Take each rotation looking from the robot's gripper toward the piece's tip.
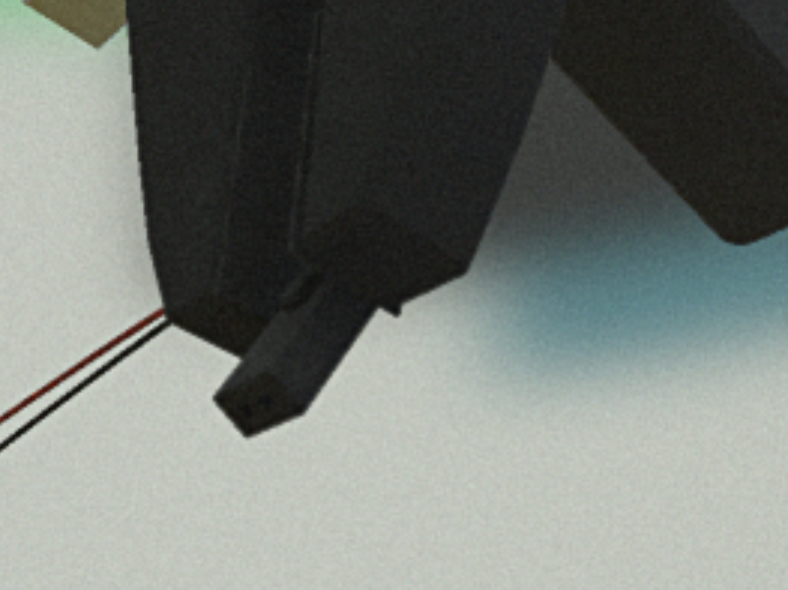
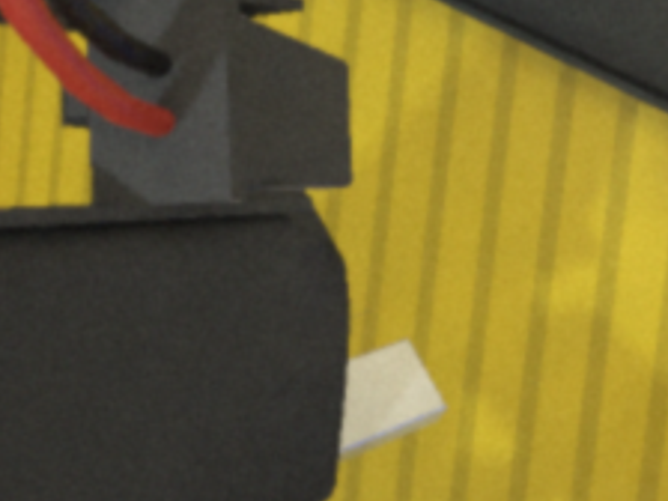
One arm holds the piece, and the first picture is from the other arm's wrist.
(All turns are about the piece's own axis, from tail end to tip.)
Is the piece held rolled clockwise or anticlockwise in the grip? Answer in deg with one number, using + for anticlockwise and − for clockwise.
0
